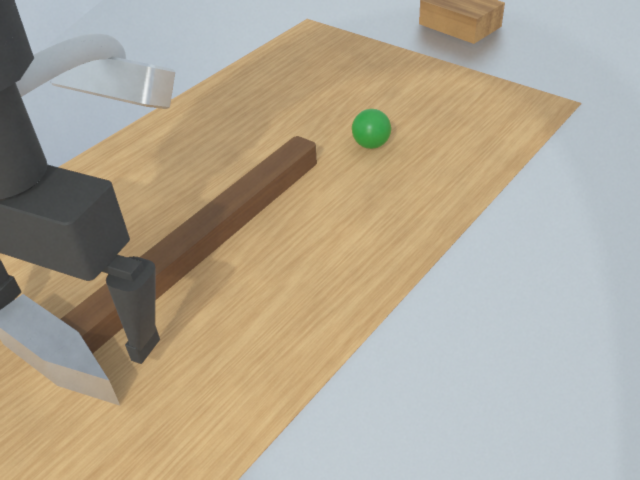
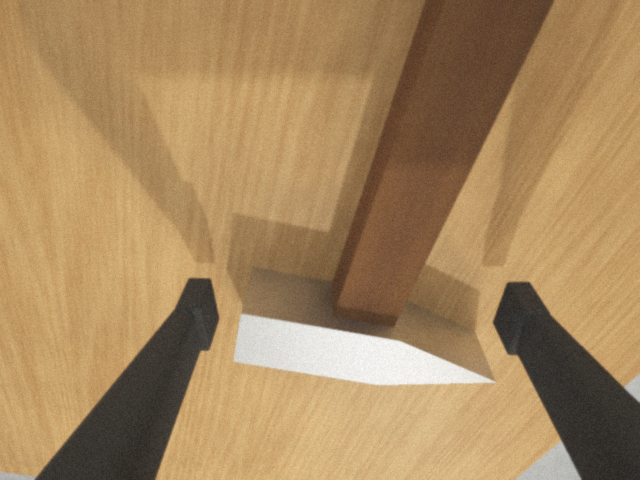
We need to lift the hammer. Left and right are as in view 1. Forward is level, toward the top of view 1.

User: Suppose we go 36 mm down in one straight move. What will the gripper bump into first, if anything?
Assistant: The table
